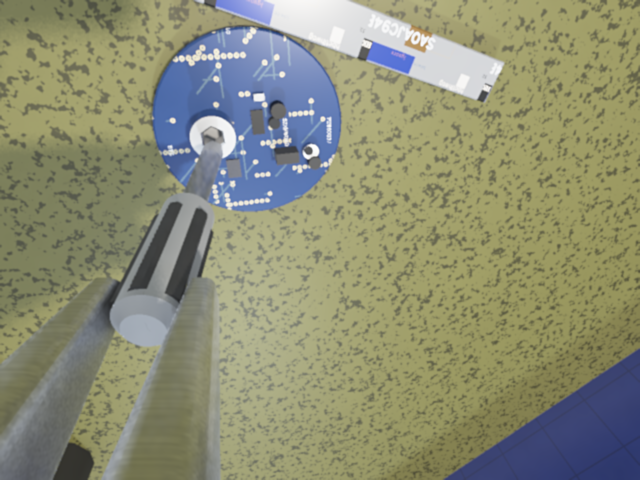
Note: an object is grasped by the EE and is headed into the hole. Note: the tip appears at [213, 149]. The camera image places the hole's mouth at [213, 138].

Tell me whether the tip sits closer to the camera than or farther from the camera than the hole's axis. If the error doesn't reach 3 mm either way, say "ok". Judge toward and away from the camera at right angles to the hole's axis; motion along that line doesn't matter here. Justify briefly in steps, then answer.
Tip at [213, 149], hole at [213, 138]
Gap along the axis ≈ 0.7 mm
Pushed straight in, it lands at [213, 148]
Its miss has a component of 10.4 px farther from the camera
Scale that way ≈ 2.3 px/mm
Offset = 10.4 / 2.3 = 4.5 mm
=> farther
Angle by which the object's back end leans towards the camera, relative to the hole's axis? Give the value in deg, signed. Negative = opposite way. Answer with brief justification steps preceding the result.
Tip at [213, 149]
50 mm back along its center line: [190, 210]
If it were straight, that would be at [214, 204]
The difference has a component of 7.4 px farther from the camera
At about 2.73 px/mm, that's 7.4 / 2.73 = 2.7 mm
Its back end leans asin(2.7 / 50) = 3° that way, so its tip points closer to the camera
=> -3
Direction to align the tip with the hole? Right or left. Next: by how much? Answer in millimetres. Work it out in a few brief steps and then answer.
Tip at [213, 149], hole at [213, 138]
Gap along the axis ≈ 0.7 mm
Pushed straight in, it lands at [213, 148]
Its miss has a component of 0.7 px right
Scale that way ≈ 2.46 px/mm
Offset = 0.7 / 2.46 = 0.3 mm
=> left, 0.3 mm
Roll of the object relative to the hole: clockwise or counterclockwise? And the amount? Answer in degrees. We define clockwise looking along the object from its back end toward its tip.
clockwise, 1 degree
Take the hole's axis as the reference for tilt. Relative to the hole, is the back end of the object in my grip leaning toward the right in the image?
No
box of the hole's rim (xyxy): [202, 128, 223, 148]
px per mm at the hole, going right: 2.5
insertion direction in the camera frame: [-0.22, -0.54, 0.82]
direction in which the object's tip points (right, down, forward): [-0.06, -0.58, 0.81]
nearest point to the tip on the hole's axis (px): [213, 139]
